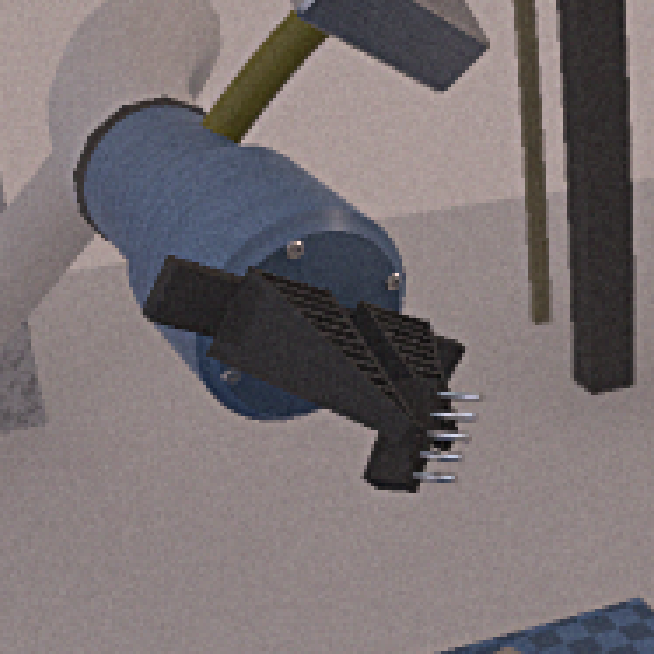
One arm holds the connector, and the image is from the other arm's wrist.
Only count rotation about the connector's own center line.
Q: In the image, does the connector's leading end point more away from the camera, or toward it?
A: toward

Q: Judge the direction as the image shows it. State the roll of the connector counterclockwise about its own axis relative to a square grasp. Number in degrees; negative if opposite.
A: -17.9

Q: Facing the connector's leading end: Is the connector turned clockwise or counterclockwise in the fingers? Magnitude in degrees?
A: 17.9° clockwise

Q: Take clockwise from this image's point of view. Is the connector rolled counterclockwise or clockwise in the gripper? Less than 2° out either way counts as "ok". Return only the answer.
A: clockwise

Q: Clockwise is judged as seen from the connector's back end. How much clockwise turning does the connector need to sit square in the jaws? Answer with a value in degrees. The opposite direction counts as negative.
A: 17.9
